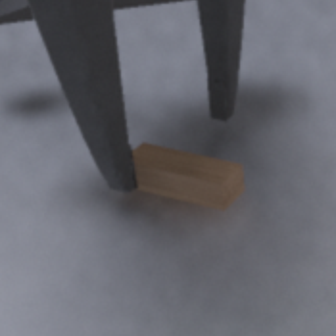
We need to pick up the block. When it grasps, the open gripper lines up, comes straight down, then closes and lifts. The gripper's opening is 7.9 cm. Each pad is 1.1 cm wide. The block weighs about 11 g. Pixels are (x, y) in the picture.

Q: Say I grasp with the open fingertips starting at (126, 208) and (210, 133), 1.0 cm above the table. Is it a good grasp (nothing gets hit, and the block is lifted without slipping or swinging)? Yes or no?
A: Yes
